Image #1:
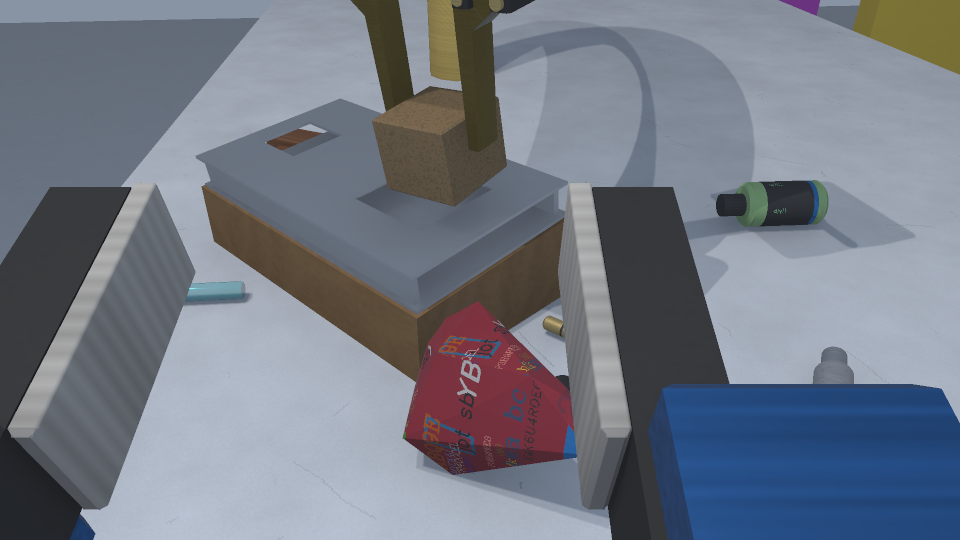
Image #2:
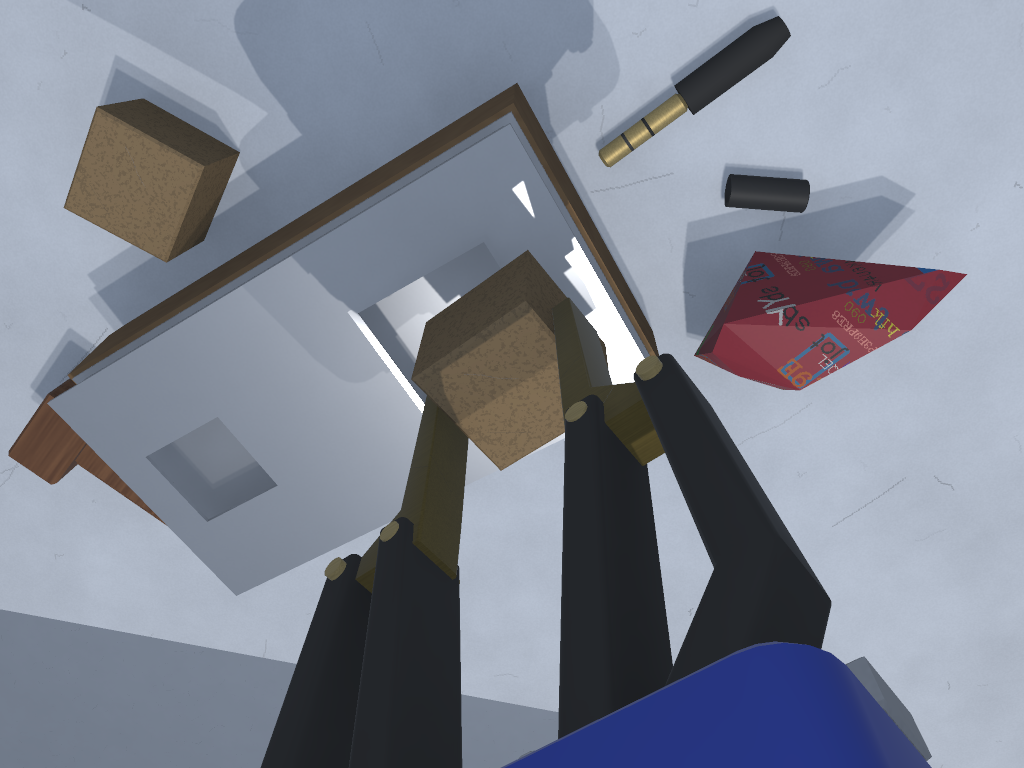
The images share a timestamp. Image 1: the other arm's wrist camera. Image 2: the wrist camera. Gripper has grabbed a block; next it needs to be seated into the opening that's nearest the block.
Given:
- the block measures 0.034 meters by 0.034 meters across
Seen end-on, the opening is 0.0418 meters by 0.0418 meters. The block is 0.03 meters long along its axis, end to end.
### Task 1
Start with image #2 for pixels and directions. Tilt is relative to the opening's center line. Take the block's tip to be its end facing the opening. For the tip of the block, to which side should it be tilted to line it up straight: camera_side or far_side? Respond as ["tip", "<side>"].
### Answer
["tip", "far_side"]

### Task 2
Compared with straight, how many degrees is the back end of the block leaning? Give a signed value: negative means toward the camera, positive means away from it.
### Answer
+4°

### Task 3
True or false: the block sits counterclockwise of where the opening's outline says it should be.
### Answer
True.

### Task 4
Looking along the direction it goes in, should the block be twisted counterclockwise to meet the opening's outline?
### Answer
No.

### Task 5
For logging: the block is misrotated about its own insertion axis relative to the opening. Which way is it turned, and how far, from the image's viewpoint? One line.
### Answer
counterclockwise 7 degrees

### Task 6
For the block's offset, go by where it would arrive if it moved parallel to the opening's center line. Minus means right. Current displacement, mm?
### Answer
-15.3 mm

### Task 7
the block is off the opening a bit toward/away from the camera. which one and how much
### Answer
toward, 10.0 mm

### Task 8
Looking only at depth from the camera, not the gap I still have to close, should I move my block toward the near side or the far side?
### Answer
Toward the far side.

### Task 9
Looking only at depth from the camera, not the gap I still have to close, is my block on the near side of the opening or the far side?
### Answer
It's on the near side.
